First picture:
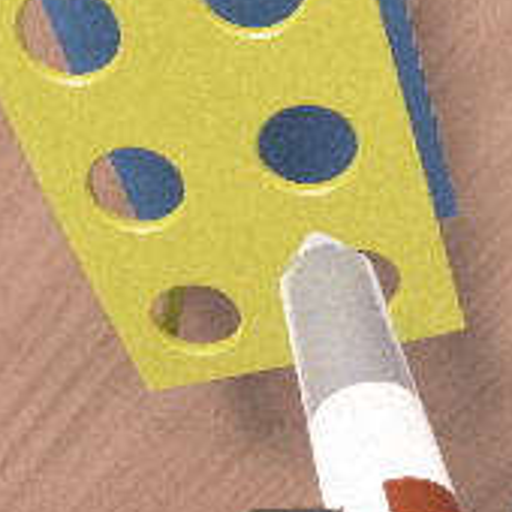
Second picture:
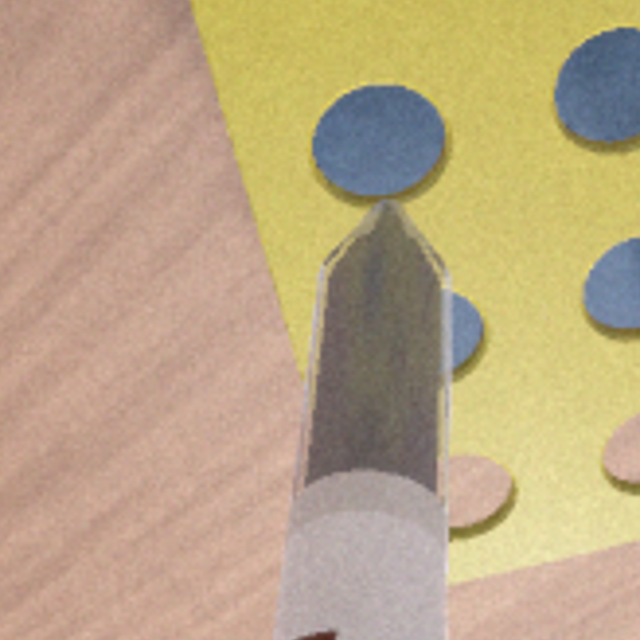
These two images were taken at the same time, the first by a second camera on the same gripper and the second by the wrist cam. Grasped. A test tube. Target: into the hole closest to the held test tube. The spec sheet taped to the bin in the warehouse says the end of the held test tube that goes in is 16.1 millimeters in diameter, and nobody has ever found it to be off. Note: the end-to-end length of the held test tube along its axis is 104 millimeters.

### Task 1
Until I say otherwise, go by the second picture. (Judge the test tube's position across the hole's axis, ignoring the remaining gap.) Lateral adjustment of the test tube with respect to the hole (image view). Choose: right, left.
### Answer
Right

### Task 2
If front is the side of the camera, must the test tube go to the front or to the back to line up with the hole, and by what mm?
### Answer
To the back, 4 mm.

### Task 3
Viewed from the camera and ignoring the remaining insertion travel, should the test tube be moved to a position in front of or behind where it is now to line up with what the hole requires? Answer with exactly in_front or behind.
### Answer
behind

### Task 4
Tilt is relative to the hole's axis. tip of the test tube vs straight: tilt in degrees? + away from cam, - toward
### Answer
-5°

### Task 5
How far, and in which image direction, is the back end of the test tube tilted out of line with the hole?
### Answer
10° to the left

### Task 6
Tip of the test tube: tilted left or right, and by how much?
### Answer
Right by 10°
